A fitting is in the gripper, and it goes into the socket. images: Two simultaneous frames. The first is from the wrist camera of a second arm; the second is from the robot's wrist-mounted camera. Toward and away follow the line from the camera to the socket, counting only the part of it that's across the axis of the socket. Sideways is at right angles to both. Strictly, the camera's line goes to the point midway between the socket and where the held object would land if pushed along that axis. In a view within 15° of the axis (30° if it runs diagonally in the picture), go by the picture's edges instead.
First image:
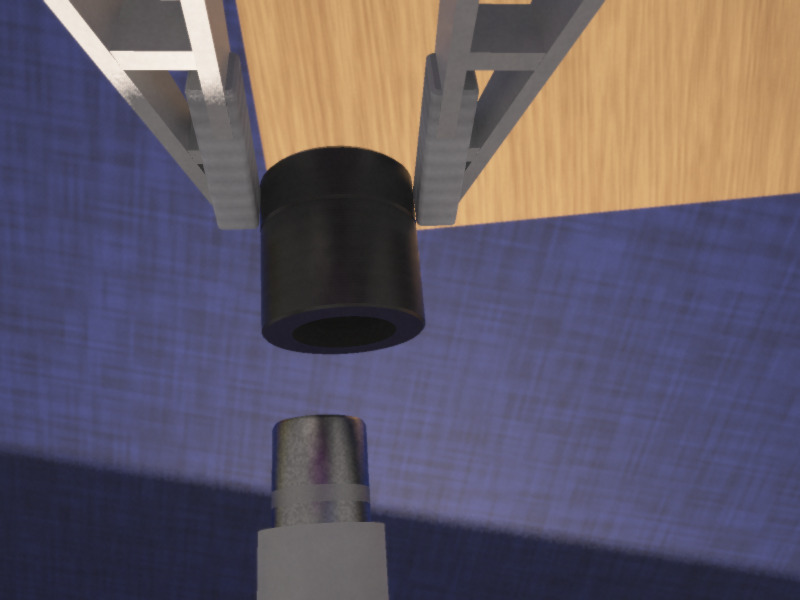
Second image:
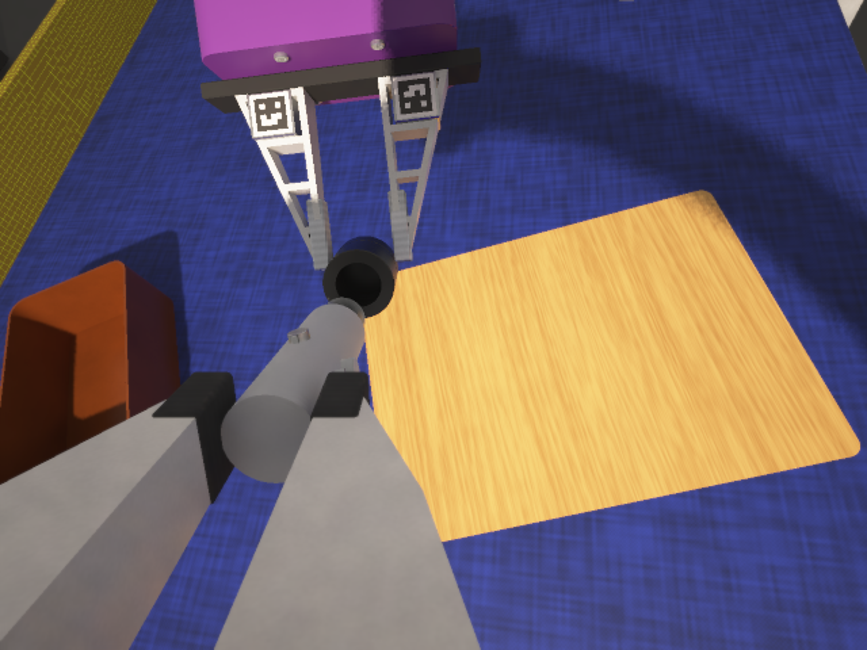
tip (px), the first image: (319, 424)
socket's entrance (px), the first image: (344, 332)
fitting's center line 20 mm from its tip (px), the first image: (322, 554)
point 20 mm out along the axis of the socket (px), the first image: (351, 459)
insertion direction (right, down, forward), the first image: [-0.08, -0.94, 0.33]
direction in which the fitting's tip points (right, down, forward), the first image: [-0.07, -0.92, 0.38]
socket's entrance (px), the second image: (358, 285)
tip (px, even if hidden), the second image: (343, 318)
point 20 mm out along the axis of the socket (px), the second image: (350, 302)
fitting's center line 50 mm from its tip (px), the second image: (308, 377)
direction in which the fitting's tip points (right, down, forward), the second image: [0.02, -0.30, 0.95]
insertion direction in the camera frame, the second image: [0.00, -0.35, 0.94]
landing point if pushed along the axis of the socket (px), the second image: (348, 306)
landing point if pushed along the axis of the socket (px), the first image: (316, 347)
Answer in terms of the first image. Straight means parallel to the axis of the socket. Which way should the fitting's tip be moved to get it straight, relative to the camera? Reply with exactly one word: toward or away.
toward
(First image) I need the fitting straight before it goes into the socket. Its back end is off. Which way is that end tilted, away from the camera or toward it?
Toward the camera.
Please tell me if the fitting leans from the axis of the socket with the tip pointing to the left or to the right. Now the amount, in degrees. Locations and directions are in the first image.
right, 1°
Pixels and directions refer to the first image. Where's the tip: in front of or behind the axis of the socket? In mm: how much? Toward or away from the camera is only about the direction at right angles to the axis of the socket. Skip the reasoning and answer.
behind, 8 mm
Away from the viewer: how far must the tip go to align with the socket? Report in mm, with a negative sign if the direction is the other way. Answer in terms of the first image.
-8
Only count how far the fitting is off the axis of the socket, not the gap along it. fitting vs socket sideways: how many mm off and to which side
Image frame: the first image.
5 mm, left
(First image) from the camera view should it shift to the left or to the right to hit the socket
to the right
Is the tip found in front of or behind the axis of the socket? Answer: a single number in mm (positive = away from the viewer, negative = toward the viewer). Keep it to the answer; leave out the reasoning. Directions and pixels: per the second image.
9
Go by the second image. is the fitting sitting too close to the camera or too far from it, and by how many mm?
too far from the camera, 9 mm
